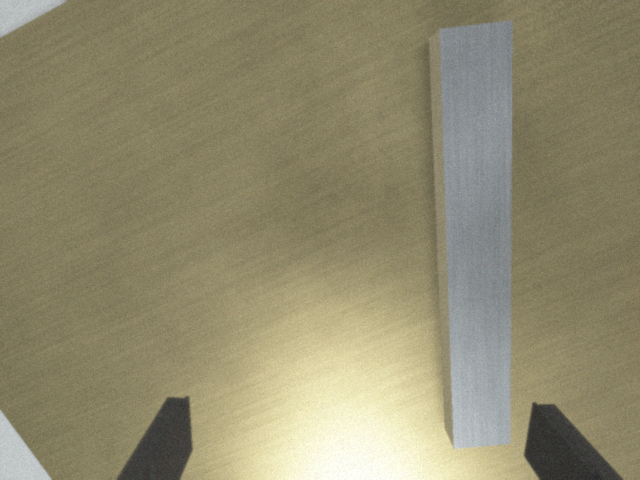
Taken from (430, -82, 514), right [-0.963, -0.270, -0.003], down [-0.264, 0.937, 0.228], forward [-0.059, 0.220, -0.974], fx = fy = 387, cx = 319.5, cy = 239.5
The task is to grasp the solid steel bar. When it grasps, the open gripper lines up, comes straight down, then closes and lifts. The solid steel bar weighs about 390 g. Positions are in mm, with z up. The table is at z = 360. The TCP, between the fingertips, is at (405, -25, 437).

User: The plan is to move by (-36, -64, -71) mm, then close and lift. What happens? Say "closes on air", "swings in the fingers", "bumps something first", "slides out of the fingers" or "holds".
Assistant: holds

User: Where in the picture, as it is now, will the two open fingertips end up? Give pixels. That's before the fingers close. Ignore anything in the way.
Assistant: (380, 173) and (584, 177)

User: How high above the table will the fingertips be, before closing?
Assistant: 6 mm

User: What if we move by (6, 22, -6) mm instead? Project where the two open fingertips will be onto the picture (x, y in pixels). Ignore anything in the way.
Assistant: (158, 473) and (461, 479)

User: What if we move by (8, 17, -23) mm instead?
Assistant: (180, 410) and (440, 414)
